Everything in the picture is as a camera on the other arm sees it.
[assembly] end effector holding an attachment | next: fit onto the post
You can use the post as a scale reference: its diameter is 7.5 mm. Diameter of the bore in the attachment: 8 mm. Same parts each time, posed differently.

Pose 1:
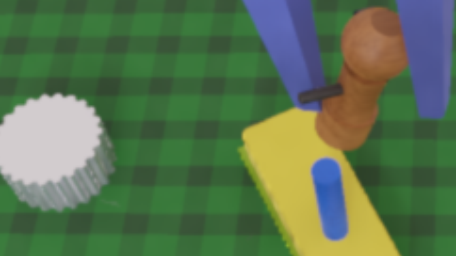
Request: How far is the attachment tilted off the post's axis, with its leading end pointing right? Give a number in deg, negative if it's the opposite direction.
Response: -18
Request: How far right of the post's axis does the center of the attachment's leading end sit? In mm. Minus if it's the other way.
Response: 5
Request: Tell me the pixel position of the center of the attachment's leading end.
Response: (340, 128)
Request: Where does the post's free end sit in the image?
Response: (325, 170)

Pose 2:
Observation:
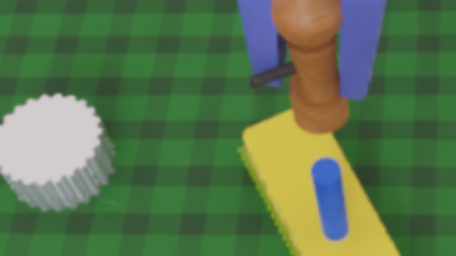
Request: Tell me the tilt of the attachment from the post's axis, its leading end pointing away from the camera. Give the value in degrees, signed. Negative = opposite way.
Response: -9
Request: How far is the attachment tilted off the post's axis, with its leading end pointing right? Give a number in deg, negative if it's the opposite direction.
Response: -1
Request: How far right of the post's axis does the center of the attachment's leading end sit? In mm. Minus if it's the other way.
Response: 1
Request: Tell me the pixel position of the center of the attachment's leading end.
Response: (321, 114)
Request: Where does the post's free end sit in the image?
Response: (325, 170)

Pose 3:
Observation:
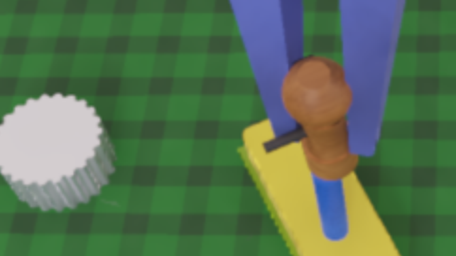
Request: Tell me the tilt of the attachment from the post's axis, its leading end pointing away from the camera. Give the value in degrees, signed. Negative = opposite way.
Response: 4
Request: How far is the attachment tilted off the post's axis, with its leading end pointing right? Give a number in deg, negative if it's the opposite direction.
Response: 2
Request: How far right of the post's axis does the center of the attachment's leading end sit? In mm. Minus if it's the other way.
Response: 2
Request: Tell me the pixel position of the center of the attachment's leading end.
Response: (332, 157)
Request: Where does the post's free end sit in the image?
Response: (325, 170)

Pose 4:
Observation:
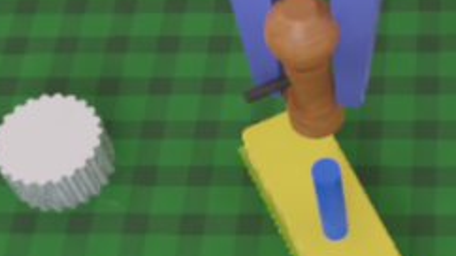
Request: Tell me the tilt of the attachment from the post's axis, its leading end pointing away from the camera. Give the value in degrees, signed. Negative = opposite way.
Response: 0
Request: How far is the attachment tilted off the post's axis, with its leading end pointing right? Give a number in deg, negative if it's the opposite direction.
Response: 0
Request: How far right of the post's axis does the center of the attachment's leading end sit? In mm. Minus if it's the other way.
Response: 0
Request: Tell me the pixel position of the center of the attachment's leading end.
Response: (316, 116)
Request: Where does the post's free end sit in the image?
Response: (325, 170)

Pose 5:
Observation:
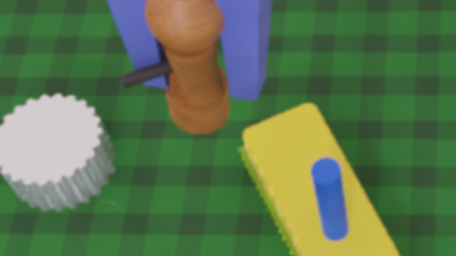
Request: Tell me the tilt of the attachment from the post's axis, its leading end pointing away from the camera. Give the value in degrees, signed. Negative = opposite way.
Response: -1
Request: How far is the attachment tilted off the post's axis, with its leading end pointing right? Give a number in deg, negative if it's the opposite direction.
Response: -7
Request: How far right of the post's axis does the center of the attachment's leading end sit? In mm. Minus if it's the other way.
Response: -25
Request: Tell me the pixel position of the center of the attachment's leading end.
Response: (200, 110)
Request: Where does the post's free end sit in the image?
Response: (325, 170)

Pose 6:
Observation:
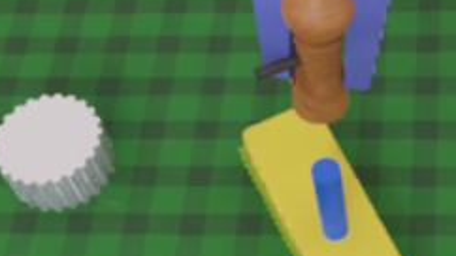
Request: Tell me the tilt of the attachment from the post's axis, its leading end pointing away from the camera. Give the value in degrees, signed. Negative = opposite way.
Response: -5
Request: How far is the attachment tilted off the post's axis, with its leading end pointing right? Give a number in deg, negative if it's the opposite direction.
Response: -5
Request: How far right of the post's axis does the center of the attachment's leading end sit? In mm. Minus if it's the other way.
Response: 1
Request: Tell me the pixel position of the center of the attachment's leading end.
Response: (320, 103)
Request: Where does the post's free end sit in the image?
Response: (325, 170)
